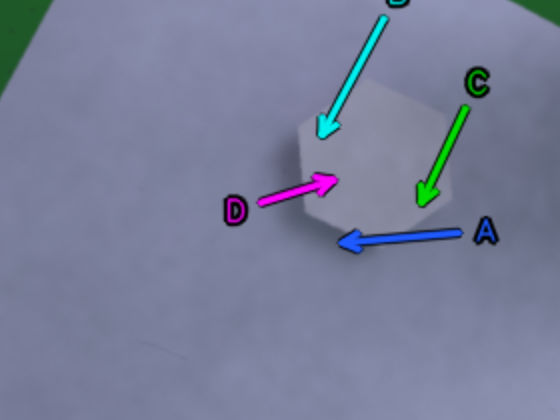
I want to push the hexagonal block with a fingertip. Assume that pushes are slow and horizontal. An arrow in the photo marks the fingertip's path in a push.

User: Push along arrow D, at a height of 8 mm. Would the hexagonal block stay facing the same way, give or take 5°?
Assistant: Yes
